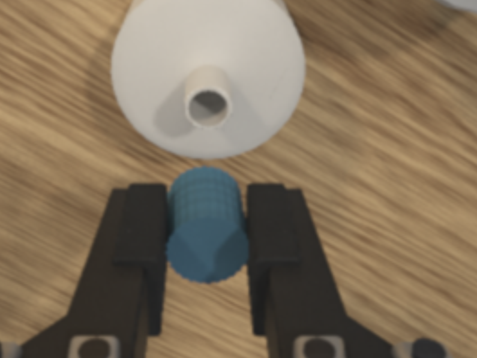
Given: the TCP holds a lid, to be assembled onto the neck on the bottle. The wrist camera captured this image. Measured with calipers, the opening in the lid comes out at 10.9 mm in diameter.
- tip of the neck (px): [208, 108]
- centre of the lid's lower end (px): [204, 197]
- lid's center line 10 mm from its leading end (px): [206, 224]
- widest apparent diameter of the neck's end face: 48 px
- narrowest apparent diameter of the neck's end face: 44 px
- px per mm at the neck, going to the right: 4.7
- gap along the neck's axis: 1.6 mm
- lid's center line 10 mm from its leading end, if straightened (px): [204, 223]
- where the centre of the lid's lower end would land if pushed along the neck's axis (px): [204, 194]

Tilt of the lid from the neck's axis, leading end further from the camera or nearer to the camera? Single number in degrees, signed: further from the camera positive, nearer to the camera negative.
-2

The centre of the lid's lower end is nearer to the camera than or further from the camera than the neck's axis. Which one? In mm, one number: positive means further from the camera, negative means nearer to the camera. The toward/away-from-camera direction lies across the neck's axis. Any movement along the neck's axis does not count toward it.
21.3

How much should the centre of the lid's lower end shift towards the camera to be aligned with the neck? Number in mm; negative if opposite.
21.3

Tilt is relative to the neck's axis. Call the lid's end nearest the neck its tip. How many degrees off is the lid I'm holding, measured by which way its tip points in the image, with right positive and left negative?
-2°

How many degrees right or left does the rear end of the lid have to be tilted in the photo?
2° left.
